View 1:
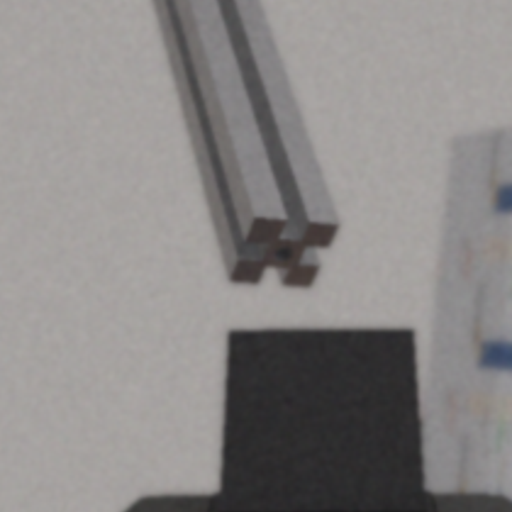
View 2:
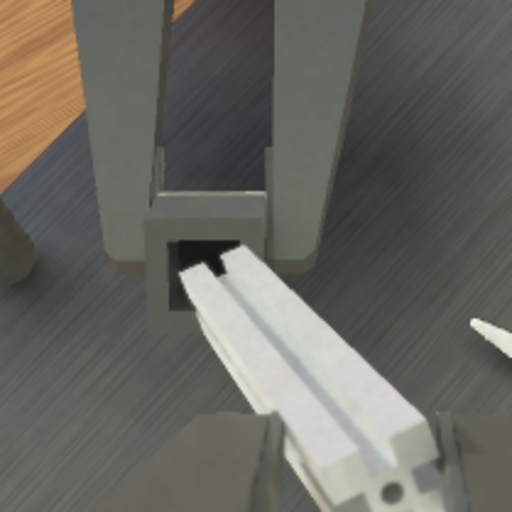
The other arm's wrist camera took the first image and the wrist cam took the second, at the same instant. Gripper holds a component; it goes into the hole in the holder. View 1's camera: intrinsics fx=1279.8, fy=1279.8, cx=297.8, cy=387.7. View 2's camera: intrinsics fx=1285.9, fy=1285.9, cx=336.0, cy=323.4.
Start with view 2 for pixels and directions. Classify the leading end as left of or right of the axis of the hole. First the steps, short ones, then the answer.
Leading end at x=224, y=290, hole at x=204, y=276
Gap along the axis ≈ 17.0 mm
Pushed straight in, it lands at x=230, y=264
Its miss has a component of 26.0 px right
Scale that way ≈ 6.48 px/mm
Offset = 26.0 / 6.48 = 4.0 mm
Answer: Right
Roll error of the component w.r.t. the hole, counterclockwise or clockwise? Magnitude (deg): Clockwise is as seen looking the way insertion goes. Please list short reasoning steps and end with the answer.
Across its leading end, its midline runs from x=192, y=304 to x=257, y=276
Matched to the hole, that would run from x=189, y=293 to x=259, y=288
So it's rolled about 20° counterclockwise
Answer: Counterclockwise, 20°
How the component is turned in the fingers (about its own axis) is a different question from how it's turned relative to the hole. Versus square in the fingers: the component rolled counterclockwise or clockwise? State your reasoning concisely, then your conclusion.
Across its leading end, its midline runs from x=192, y=304 to x=257, y=276
Square in the fingers, that would run from x=189, y=293 to x=259, y=288
So it's rolled about 20° counterclockwise
Answer: Counterclockwise
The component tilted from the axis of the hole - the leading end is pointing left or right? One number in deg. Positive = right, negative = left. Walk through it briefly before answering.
Leading end at x=224, y=290
50 mm back along its center line: x=312, y=396
If it were straight, that would be at x=200, y=406
The difference has a component of 111.4 px right
At about 9.55 px/mm, that's 111.4 / 9.55 = 11.7 mm
Its tail end leans asin(11.7 / 50) = 14° that way, so its leading end points left
Answer: -14
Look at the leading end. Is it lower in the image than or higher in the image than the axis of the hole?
Higher
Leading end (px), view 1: x=284, y=254
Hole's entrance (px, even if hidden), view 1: x=321, y=386
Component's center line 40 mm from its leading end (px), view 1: x=215, y=34
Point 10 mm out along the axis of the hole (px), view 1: x=321, y=313
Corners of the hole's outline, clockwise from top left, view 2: x=166, y=240, x=240, y=240, x=241, y=310, x=169, y=311
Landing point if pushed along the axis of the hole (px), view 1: x=281, y=375
